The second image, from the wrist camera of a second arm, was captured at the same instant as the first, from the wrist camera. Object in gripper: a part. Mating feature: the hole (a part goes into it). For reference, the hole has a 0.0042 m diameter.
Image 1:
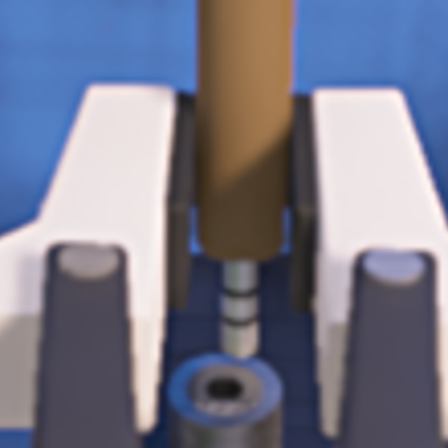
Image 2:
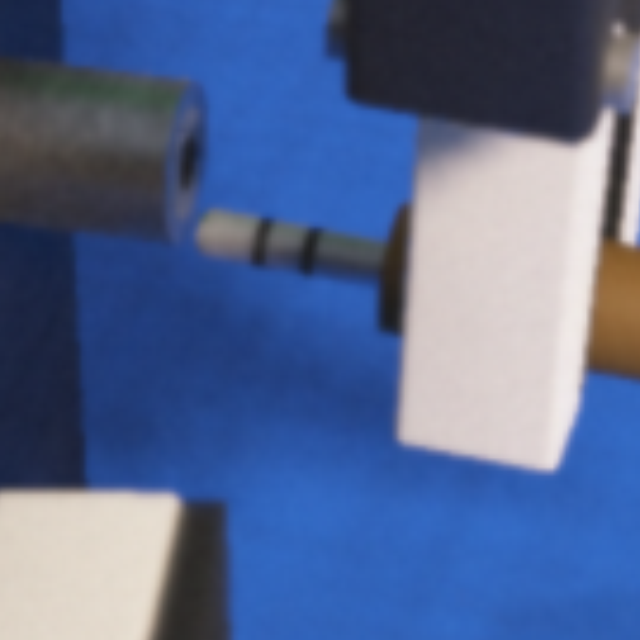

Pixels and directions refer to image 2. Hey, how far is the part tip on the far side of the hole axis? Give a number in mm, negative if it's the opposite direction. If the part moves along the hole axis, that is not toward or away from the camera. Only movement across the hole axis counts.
1

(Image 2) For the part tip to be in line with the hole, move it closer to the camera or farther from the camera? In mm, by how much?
1 mm closer

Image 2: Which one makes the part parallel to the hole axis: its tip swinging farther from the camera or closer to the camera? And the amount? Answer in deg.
1 degree farther
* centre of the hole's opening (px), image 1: (224, 389)
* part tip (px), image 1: (238, 351)
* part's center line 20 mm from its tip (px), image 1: (241, 187)
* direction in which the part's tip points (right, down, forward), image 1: [0.00, 0.89, 0.46]
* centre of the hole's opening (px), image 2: (187, 162)
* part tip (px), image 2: (201, 231)
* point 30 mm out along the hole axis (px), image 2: (605, 214)
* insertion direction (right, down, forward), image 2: [-0.98, -0.14, 0.17]
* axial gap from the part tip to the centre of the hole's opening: 1 mm
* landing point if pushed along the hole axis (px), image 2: (183, 229)
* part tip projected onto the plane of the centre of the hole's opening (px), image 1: (238, 360)

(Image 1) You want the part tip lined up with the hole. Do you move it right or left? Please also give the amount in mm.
1 mm left
